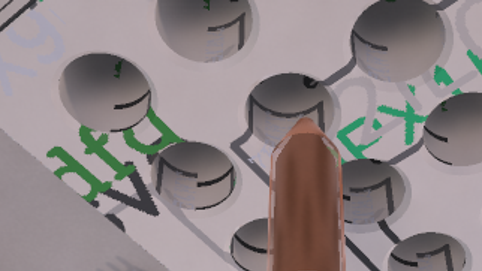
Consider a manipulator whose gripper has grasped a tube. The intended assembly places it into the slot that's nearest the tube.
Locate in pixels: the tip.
(305, 124)

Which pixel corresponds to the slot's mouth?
(289, 116)

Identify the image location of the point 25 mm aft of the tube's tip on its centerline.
(306, 265)

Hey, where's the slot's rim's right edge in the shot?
(334, 115)

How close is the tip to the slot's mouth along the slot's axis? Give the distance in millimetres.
7.3 mm

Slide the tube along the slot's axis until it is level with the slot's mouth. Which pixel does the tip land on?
(304, 90)

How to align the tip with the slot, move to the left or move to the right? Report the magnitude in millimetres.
Left, 2.0 mm

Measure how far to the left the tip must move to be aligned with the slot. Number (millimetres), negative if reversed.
2.0

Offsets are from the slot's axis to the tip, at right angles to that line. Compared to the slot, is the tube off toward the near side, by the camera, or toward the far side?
Toward the near side, 3.9 mm.

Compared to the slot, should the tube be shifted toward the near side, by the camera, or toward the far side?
Toward the far side, 3.9 mm.

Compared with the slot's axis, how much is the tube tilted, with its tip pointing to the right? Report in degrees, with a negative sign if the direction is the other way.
1
